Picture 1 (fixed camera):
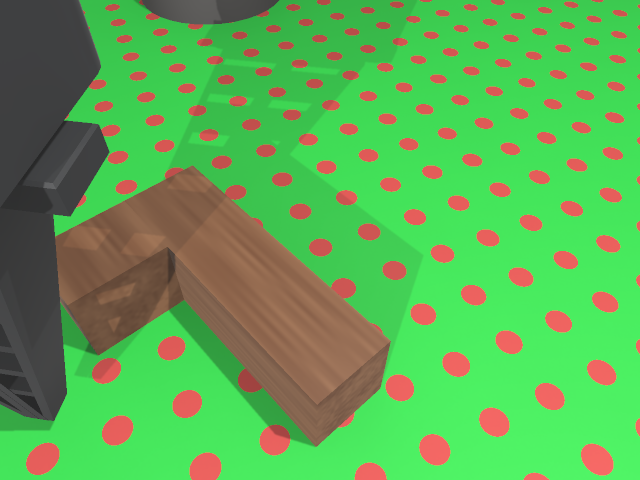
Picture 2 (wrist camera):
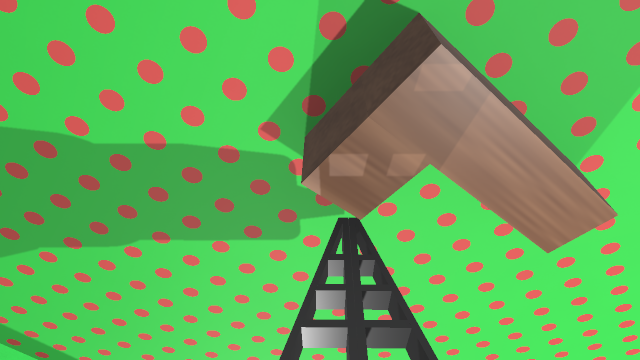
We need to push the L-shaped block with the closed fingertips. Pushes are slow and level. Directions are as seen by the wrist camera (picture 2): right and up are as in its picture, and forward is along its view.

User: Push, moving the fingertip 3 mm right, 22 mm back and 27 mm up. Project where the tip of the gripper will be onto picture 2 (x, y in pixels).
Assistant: (361, 157)

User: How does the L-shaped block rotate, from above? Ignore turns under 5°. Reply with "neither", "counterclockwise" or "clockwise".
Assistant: clockwise

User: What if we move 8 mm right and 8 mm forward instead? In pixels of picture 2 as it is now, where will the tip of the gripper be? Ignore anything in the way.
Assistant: (364, 221)

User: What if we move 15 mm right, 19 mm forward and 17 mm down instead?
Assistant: (375, 253)

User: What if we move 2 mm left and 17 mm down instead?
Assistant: (344, 264)
